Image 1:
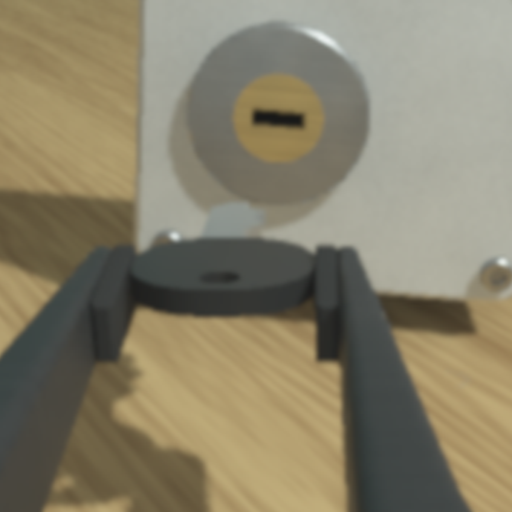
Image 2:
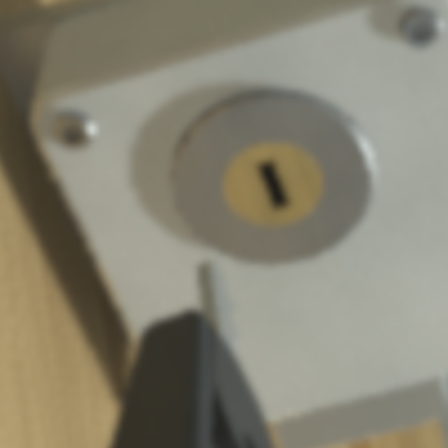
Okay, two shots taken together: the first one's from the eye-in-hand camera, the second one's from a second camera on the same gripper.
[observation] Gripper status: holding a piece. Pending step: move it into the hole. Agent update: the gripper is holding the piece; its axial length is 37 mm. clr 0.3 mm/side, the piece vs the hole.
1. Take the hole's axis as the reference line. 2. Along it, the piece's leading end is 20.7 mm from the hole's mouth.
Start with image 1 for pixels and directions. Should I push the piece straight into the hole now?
Not yet. Swing the piece's back end 5.3 degrees farther from the camera, pivoting on its tip. Twist it 5.1 degrees clockwise, as seen from its back end. Shift the piece 3 mm right and 7 mm closer to the camera. Then slide it straight in.
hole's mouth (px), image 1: (278, 118)
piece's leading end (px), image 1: (241, 208)
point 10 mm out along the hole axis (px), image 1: (276, 137)
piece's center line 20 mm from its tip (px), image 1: (229, 252)
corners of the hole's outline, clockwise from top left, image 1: (252, 108), (305, 112), (304, 129), (251, 124)
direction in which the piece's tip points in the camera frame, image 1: [0.00, -0.31, 0.95]
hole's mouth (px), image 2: (273, 184)
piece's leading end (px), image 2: (213, 270)
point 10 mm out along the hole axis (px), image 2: (275, 228)
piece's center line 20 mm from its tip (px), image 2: (227, 374)
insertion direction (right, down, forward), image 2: [-0.03, -0.54, 0.84]
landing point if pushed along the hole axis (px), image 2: (214, 176)
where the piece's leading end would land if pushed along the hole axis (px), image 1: (249, 162)

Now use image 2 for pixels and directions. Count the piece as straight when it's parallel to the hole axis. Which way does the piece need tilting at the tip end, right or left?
Right

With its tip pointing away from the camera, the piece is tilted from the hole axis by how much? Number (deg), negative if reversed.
2.0

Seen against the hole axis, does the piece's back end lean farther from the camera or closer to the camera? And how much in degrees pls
2.0 degrees closer
